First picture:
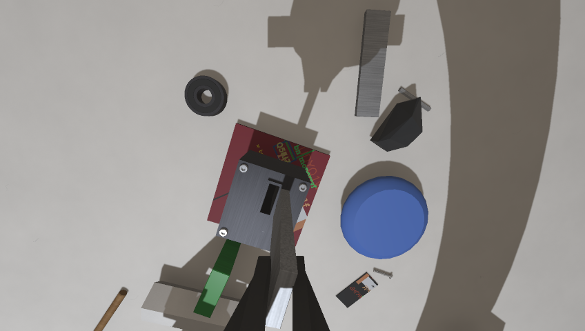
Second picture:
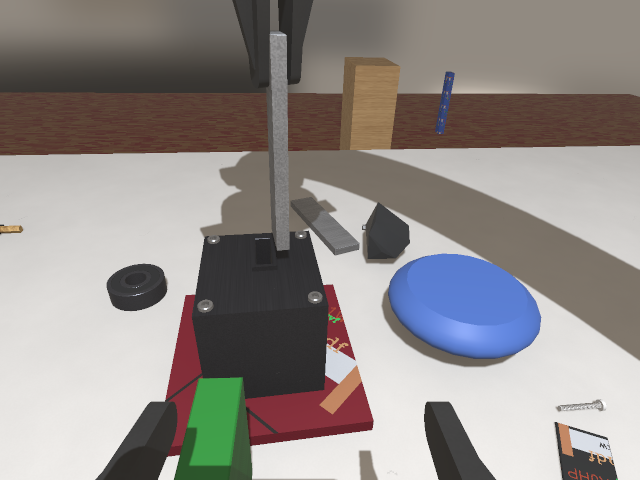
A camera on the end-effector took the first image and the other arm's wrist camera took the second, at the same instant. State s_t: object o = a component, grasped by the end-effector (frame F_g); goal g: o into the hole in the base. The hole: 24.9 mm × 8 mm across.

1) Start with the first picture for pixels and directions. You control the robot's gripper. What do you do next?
Turn the component 3° clockwise, as seen from its tail end. Move the component 9.4 mm left. Then slide it straight in.

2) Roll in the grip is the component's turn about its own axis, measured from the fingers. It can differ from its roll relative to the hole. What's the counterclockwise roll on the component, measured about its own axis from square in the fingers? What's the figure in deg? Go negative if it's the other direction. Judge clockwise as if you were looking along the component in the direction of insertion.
-16

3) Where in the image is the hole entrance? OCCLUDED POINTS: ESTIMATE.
(269, 199)

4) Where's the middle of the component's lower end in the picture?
(281, 203)

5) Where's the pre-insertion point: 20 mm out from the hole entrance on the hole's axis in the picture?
(268, 209)

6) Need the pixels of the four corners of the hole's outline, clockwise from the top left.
(269, 183), (279, 186), (269, 214), (260, 211)

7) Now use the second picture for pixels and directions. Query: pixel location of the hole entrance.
(263, 250)

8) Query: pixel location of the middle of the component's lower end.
(280, 238)

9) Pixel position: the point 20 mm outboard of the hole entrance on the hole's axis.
(261, 217)

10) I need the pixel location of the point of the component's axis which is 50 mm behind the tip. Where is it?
(277, 147)

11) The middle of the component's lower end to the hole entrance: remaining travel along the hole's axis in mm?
5.6 mm

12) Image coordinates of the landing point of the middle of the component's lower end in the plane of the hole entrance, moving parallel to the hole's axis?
(280, 247)

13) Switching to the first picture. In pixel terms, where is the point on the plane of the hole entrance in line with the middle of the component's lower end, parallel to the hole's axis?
(281, 201)
